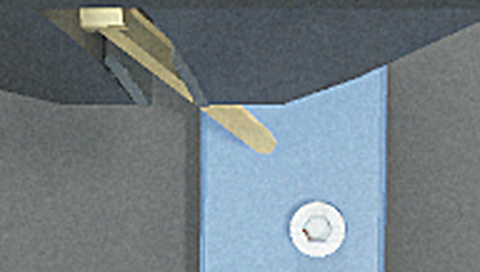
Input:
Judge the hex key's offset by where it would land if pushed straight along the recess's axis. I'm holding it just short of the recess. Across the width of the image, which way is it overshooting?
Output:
To the left.
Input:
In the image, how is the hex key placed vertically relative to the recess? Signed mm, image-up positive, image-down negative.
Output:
+12 mm
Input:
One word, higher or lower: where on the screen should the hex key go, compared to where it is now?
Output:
lower
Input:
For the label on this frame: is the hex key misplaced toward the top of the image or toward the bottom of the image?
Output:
Top
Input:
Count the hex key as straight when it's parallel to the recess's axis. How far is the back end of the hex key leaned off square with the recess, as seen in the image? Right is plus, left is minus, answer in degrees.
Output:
-3°
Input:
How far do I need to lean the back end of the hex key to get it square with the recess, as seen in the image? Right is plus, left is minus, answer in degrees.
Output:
3°
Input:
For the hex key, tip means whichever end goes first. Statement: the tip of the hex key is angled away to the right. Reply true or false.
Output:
true
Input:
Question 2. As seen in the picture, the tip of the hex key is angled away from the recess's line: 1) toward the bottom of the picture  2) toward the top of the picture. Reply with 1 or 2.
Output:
1
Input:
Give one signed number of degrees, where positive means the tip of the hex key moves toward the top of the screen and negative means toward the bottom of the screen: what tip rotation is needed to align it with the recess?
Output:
8
